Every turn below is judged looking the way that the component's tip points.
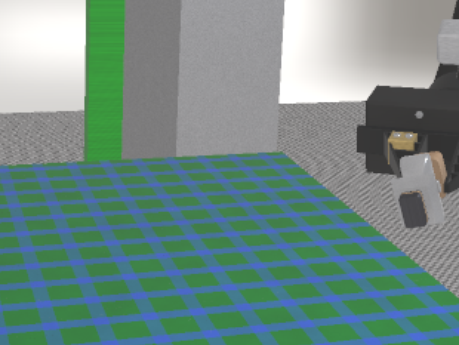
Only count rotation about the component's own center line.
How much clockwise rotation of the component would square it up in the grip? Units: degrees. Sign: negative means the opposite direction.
-14
